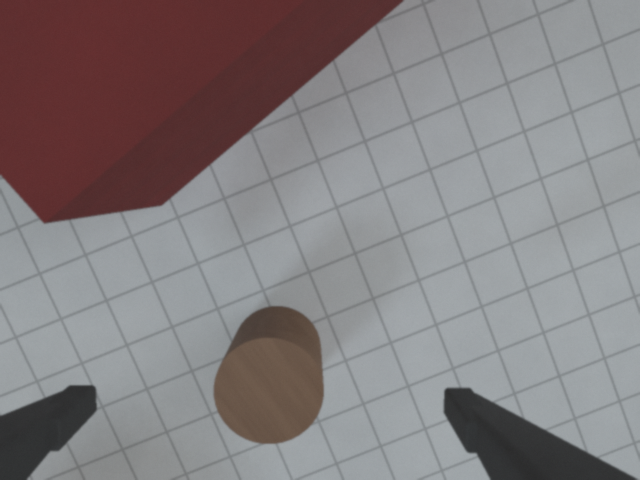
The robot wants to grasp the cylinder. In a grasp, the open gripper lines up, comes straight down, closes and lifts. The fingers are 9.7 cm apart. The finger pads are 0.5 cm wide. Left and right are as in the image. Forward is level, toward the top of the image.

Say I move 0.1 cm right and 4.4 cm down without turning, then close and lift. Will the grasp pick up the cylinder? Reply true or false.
true

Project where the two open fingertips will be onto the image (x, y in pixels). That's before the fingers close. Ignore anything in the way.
(148, 349) and (415, 351)

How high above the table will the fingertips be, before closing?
0.6 cm
